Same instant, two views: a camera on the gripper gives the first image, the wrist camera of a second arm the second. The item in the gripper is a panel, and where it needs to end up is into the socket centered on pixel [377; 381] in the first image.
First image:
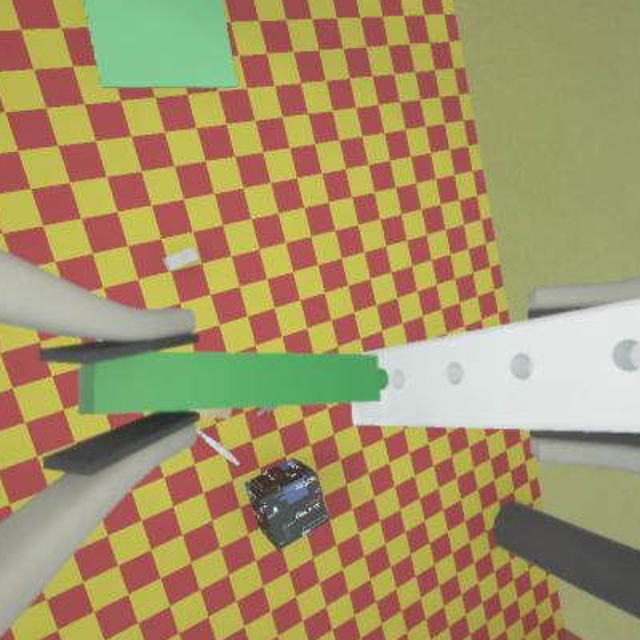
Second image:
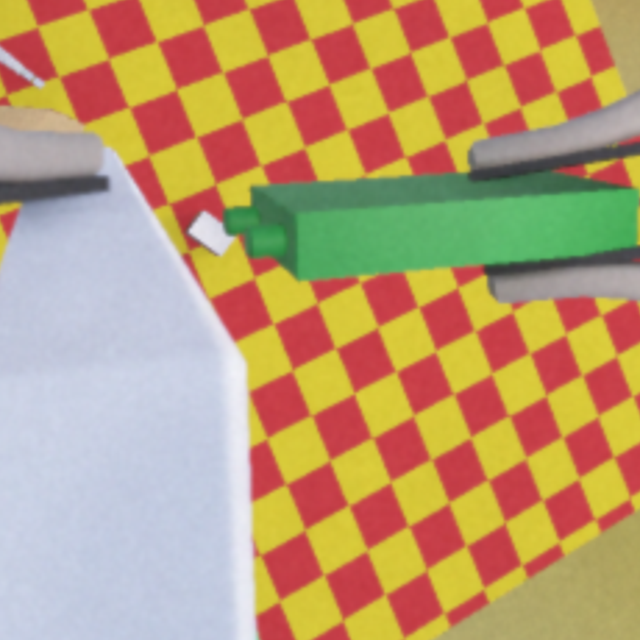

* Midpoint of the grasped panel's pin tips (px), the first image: (360, 381)
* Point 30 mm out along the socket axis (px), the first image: (301, 382)
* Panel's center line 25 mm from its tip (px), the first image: (284, 383)
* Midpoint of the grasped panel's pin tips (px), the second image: (234, 231)
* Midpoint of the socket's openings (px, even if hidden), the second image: (124, 227)
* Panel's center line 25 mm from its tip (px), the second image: (359, 222)
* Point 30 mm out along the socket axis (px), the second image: (267, 217)
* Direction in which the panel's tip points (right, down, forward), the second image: [-0.97, 0.06, -0.24]
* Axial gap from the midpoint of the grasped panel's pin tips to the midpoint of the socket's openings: 19.6 mm
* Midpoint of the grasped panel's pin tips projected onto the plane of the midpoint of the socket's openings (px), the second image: (130, 239)
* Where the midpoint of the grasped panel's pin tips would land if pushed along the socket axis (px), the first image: (411, 380)

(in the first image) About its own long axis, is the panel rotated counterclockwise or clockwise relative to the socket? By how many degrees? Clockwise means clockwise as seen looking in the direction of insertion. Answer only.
0 deg

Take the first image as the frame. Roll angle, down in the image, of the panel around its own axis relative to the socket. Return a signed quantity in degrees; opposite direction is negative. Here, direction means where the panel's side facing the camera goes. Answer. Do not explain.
0

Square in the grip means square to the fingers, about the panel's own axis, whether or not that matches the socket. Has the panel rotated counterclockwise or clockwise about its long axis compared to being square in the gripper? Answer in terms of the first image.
Counterclockwise

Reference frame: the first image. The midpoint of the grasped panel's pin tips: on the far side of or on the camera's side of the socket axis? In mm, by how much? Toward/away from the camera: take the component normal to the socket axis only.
16.9 mm to the camera's side

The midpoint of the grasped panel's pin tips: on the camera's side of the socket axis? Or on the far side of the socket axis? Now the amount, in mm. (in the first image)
16.9 mm to the camera's side

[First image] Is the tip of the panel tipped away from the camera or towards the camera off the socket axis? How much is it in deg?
0 deg
